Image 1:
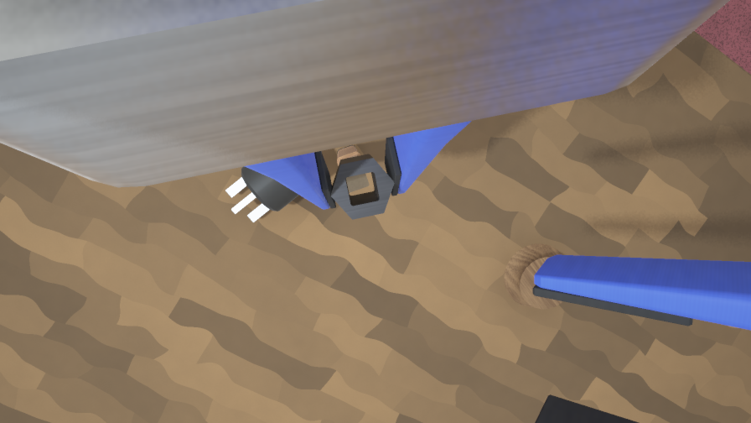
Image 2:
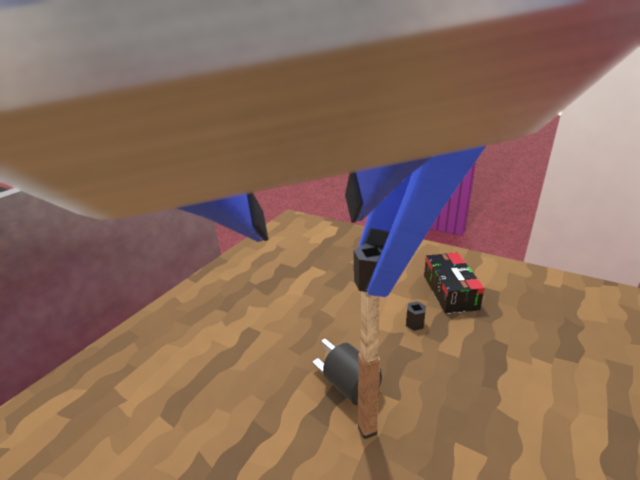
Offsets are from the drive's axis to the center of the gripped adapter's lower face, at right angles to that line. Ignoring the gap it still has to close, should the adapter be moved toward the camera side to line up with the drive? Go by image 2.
No

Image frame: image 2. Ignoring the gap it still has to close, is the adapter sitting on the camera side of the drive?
Yes

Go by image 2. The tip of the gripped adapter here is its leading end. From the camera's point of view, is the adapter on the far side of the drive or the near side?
The near side

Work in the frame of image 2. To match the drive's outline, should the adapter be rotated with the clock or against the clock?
against

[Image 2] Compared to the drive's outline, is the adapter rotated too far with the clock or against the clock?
with
